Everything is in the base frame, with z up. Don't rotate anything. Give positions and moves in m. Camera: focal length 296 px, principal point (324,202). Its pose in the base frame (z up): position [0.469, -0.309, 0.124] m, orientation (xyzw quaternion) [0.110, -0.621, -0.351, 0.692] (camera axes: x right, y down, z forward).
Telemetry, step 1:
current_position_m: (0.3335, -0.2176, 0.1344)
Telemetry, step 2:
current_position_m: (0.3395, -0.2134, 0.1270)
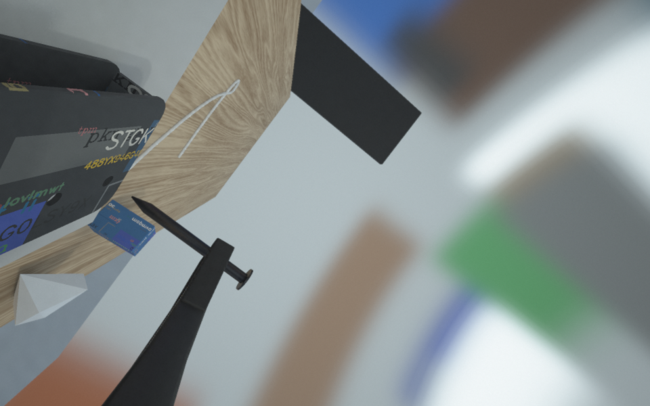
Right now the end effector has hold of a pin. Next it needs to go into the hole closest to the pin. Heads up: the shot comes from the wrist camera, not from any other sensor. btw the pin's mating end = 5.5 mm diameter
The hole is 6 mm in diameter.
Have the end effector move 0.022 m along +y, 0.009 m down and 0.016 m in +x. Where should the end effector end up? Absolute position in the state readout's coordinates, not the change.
(0.3555, -0.1914, 0.1180)
